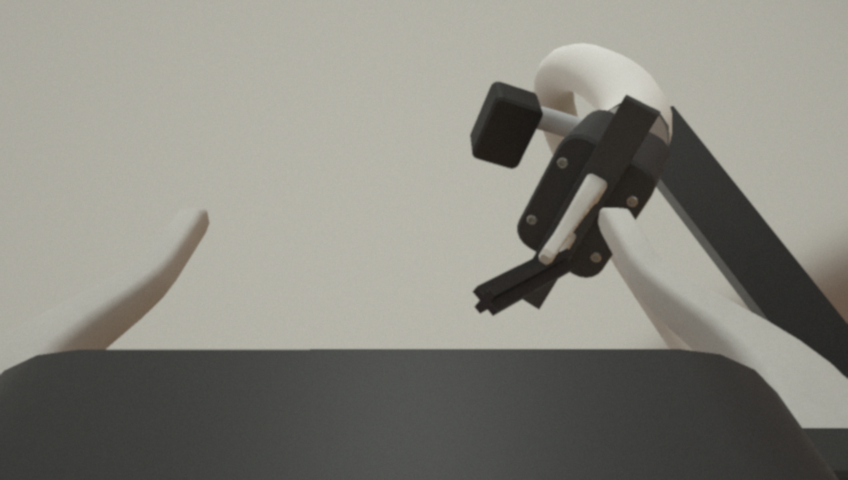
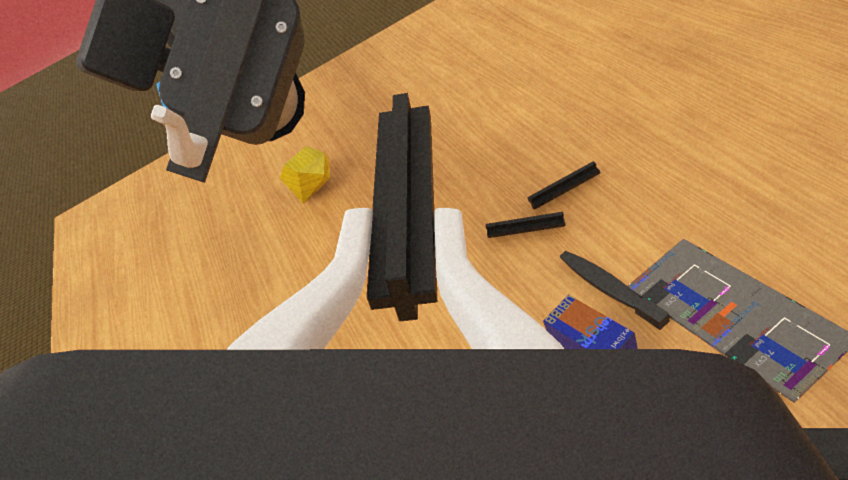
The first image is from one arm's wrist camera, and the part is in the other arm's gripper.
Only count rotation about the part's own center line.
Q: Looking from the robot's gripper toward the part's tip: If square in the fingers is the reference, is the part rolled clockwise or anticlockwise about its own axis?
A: Anticlockwise
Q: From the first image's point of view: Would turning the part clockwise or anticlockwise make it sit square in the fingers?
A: Anticlockwise
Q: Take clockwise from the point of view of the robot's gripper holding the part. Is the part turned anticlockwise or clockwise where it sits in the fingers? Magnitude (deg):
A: 9.6 degrees anticlockwise
